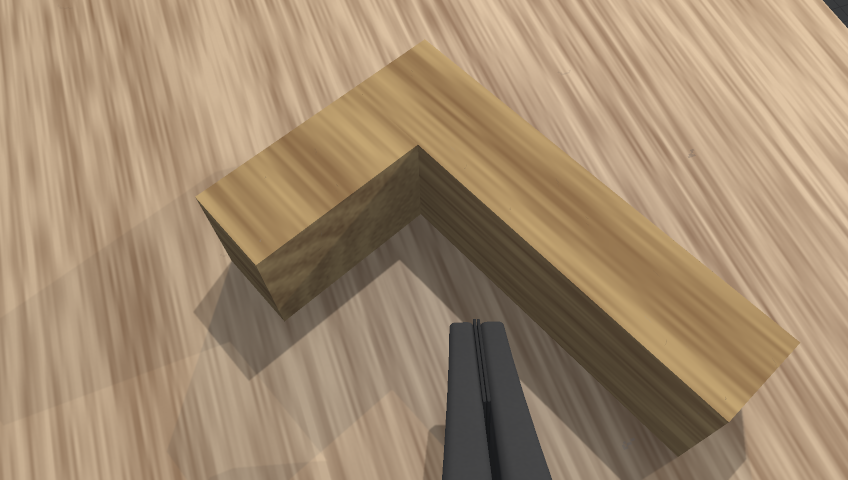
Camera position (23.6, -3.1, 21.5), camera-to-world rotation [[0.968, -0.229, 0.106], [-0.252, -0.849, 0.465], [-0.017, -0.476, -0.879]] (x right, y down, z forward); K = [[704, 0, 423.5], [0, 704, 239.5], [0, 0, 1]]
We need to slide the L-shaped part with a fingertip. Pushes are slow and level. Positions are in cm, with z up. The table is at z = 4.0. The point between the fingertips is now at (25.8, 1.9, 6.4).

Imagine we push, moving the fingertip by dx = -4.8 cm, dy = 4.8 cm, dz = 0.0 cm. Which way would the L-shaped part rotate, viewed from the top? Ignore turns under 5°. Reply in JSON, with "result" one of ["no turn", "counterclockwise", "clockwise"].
{"result": "clockwise"}
